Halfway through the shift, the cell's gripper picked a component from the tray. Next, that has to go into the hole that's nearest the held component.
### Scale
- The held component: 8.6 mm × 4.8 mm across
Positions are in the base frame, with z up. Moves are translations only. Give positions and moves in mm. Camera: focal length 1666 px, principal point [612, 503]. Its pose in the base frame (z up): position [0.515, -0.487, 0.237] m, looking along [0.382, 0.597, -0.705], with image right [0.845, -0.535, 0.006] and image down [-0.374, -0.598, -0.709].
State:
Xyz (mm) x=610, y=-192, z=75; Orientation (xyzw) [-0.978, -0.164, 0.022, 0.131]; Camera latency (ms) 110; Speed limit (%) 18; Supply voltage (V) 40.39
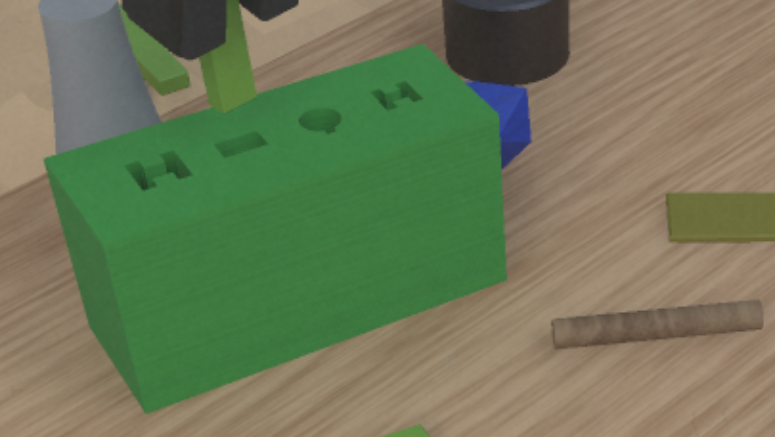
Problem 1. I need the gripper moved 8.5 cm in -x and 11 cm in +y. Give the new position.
x=525, y=-82, z=75

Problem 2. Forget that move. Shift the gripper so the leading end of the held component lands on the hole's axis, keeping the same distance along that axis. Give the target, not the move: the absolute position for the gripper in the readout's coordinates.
x=610, y=-192, z=75
